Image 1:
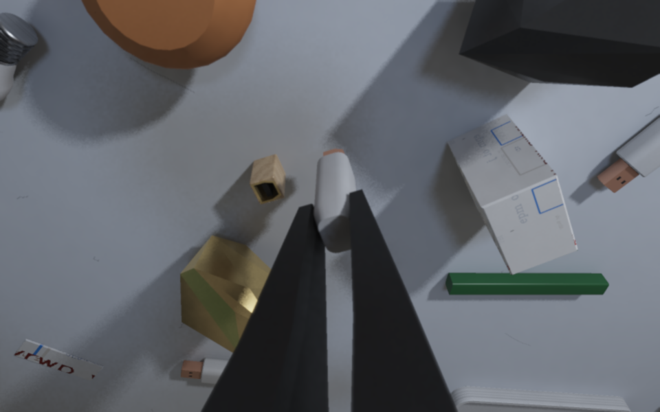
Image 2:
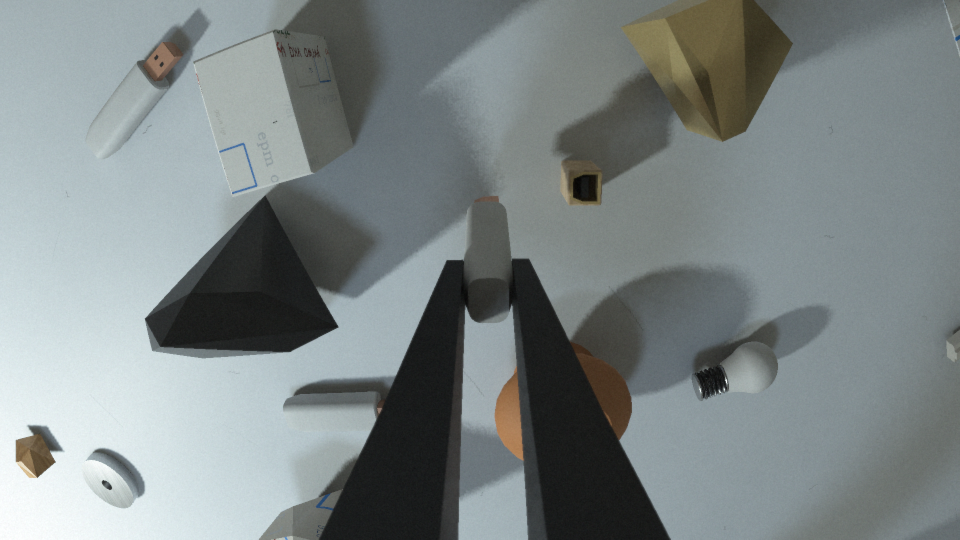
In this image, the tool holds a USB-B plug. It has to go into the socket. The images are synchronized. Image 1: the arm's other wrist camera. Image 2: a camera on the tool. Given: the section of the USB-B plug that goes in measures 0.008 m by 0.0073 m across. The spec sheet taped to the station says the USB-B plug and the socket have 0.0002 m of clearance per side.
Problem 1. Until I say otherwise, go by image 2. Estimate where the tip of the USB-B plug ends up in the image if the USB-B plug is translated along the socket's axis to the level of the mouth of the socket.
[486, 207]

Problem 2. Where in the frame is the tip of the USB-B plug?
[486, 208]

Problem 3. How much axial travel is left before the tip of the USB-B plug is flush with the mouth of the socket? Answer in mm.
1 mm

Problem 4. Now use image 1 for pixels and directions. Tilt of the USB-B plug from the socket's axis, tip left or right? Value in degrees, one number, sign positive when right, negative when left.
+3

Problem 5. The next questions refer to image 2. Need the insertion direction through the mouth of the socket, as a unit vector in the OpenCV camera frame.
[0.01, -0.37, 0.93]

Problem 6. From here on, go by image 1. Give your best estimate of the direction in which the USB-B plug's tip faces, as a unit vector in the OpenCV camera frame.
[0.00, -0.50, 0.87]

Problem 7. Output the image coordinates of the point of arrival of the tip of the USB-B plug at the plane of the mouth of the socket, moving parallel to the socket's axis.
[335, 157]

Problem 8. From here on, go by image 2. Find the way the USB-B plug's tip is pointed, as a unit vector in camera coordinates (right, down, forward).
[0.00, -0.50, 0.87]

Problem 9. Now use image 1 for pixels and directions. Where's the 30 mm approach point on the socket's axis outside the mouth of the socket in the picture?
[260, 242]

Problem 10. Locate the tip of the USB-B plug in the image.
[335, 158]

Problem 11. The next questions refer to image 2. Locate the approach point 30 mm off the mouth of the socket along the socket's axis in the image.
[606, 214]

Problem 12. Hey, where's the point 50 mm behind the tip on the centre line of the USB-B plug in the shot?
[488, 297]

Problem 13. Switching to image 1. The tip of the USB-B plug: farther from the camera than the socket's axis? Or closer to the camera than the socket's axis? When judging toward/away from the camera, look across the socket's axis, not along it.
Closer

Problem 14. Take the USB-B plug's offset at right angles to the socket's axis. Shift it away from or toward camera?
Away

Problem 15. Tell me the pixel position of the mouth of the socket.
[266, 191]

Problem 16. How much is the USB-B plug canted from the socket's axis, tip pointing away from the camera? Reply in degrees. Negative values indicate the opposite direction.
+8

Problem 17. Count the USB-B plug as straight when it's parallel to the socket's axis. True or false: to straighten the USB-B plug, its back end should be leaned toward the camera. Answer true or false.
false

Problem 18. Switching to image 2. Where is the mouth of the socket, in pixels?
[585, 188]

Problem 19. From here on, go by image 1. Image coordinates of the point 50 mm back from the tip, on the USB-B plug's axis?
[337, 231]
